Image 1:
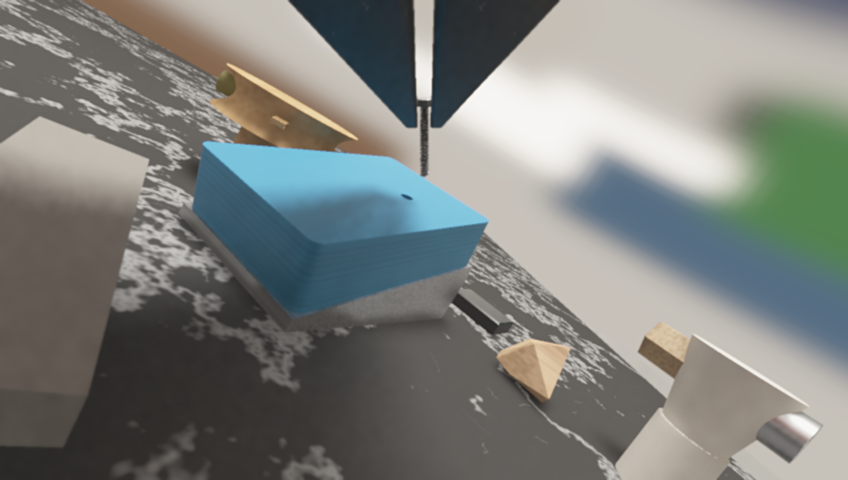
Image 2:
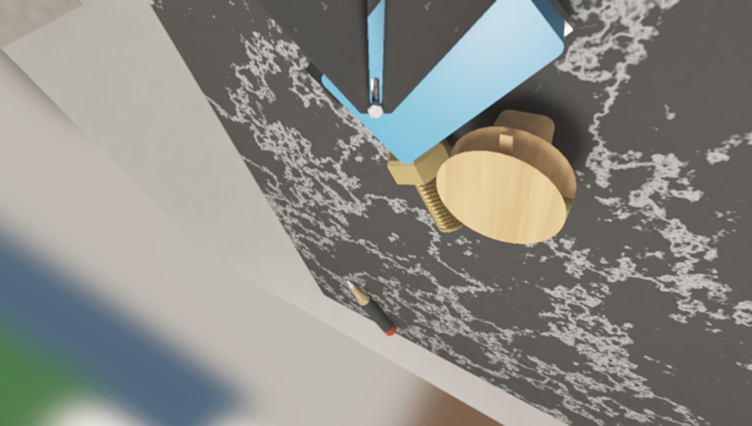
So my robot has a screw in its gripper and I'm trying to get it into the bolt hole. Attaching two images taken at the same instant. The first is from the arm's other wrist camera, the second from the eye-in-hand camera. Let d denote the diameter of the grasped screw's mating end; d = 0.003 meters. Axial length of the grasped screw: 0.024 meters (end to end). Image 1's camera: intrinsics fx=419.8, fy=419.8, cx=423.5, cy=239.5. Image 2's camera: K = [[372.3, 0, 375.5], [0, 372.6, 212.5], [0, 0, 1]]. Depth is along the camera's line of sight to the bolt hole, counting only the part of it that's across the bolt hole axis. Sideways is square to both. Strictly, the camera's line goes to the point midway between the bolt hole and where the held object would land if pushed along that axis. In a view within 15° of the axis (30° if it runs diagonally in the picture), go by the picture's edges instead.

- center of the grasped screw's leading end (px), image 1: (424, 176)
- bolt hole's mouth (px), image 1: (407, 197)
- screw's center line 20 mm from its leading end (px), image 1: (424, 110)
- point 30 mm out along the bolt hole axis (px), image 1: (442, 107)
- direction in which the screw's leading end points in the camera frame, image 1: [0.00, 0.91, 0.42]
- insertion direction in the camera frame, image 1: [-0.37, 0.85, 0.38]
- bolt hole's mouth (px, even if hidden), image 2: (390, 74)
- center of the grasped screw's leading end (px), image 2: (375, 80)
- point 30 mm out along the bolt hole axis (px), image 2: (359, 110)
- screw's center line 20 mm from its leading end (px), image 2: (375, 106)
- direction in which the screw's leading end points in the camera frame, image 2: [0.00, -0.69, 0.73]
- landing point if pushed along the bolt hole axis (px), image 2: (383, 71)
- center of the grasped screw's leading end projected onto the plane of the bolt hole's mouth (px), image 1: (414, 200)
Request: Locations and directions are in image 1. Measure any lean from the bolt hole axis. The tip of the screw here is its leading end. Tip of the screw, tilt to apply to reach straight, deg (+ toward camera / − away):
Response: 3°
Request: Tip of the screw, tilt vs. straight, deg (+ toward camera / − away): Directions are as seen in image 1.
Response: -3°
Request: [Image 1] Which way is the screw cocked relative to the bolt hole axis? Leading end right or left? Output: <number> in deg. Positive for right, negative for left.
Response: 21
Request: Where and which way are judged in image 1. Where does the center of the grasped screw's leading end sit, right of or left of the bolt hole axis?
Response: right
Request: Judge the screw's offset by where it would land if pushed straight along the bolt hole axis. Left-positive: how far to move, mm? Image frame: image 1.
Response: 3 mm
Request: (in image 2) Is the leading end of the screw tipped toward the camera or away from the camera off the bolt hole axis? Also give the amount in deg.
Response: away, 14°
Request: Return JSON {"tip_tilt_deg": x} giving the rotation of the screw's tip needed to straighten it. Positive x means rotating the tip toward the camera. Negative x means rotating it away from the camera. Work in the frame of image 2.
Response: {"tip_tilt_deg": 14}
